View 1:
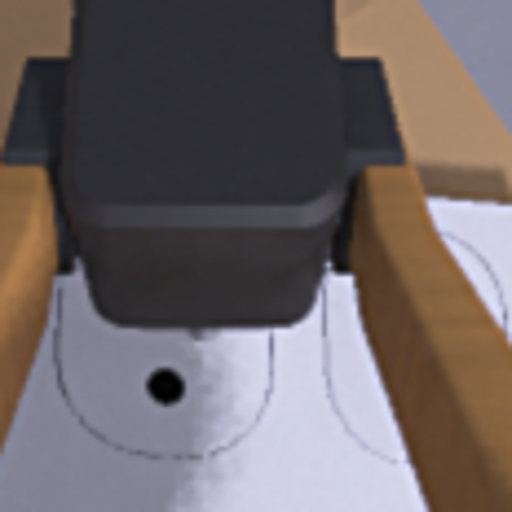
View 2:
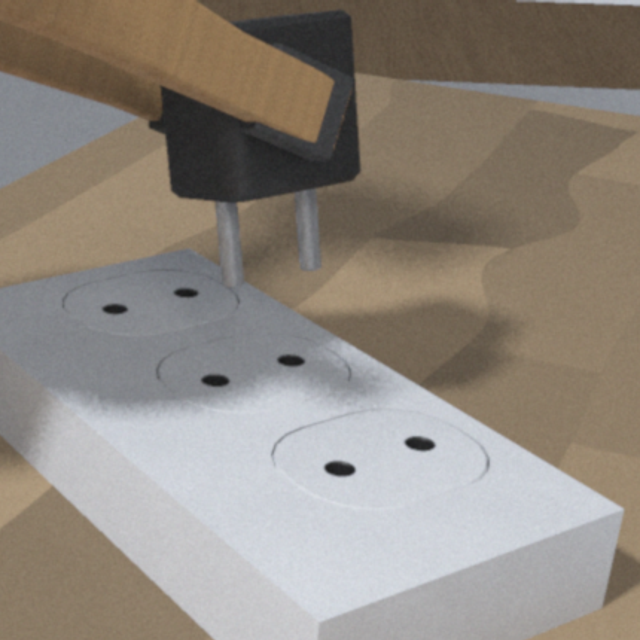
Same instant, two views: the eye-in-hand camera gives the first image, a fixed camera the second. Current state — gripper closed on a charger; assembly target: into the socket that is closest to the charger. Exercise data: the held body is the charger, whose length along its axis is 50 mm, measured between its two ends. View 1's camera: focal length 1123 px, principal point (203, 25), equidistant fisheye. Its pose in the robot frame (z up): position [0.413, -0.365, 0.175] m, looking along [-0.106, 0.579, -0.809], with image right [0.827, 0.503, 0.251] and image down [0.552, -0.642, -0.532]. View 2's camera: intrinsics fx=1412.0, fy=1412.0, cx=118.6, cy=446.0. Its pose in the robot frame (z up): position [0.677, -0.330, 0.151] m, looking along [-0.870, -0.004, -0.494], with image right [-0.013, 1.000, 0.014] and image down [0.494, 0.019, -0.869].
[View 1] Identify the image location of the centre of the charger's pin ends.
(203, 259)
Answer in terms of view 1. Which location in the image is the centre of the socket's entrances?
(166, 324)
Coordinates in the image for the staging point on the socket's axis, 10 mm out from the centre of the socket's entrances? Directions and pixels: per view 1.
(182, 303)
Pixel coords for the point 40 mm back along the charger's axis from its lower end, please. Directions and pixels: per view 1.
(203, 114)
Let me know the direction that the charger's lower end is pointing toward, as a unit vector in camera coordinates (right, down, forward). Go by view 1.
[0.00, 0.55, 0.83]
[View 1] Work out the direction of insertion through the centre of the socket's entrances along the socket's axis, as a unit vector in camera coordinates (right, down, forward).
[-0.25, 0.53, 0.81]
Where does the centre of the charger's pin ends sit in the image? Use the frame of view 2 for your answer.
(272, 278)
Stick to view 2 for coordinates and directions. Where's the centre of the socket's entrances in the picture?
(253, 370)
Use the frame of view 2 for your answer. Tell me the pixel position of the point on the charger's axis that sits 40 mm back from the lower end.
(256, 72)
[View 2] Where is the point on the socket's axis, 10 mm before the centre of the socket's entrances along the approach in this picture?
(256, 326)
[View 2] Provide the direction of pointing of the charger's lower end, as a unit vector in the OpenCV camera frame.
[0.11, 0.95, 0.29]
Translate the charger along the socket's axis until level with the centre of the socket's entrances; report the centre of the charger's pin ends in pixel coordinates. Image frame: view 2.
(266, 368)
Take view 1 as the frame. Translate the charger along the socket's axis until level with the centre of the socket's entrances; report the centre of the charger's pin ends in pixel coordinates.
(169, 306)
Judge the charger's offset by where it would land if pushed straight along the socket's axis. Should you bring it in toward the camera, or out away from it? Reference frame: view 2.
In toward the camera
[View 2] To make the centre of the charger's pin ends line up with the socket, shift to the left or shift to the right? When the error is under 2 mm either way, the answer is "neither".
Left
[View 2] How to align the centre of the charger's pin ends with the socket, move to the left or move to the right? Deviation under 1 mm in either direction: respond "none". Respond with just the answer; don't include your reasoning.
Left
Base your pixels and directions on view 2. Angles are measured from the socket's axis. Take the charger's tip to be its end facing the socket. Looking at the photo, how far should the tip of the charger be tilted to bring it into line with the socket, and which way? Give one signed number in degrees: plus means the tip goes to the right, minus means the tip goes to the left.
-9°
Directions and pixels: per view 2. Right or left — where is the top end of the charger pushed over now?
It is pushed over to the left.
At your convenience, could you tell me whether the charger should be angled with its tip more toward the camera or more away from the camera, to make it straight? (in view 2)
Away
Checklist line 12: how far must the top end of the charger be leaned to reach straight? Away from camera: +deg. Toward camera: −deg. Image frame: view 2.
-12°
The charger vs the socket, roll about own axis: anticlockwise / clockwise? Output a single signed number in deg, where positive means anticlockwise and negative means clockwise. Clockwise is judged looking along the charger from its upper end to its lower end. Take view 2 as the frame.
0
